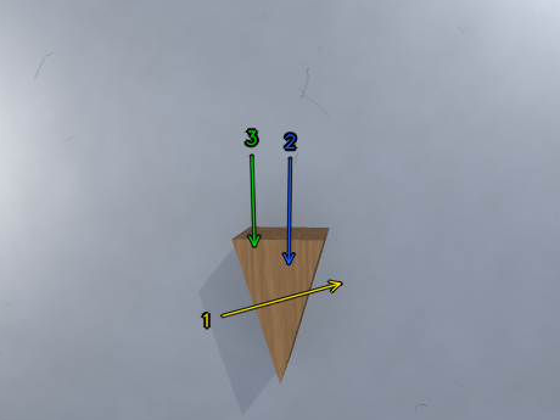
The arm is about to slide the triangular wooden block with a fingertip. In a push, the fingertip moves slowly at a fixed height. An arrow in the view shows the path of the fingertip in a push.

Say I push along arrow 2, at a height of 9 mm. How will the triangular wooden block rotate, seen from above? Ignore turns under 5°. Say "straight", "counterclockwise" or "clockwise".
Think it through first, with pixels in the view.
The push goes from [290, 158] to [288, 263].
In the view, it goes mostly down.
The center of mass is at [284, 279]. Projected to the push's height, it's at [288, 274].
The push's line passes through the center of mass.
Pushing down, through the center of mass, slides it with almost no turn.
Answer: straight
